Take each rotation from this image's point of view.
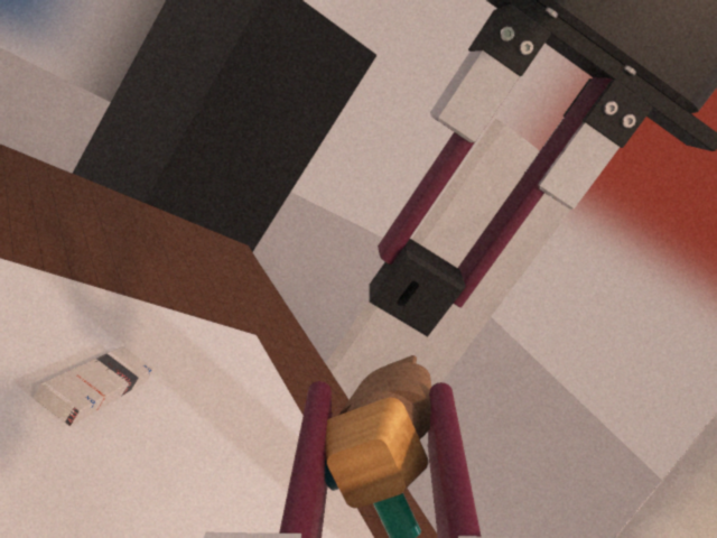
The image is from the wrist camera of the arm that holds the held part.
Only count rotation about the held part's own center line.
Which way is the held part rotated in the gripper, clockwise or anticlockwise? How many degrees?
24.6° anticlockwise

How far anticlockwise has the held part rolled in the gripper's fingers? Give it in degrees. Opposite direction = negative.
24.6
